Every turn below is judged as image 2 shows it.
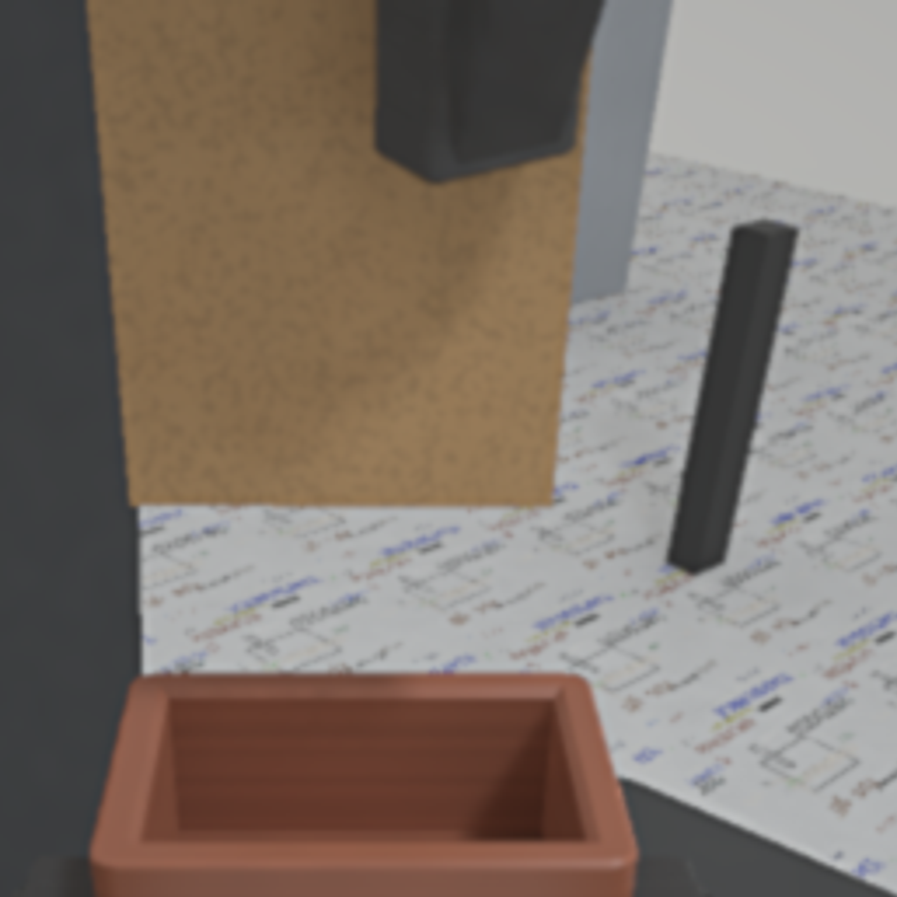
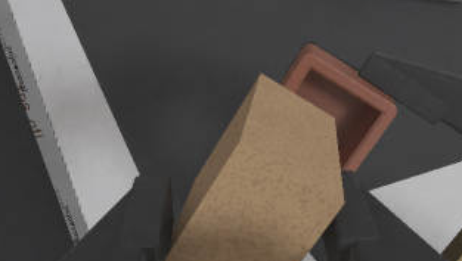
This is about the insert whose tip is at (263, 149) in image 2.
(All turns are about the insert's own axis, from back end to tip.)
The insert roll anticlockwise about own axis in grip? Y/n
No

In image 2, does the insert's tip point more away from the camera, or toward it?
Away
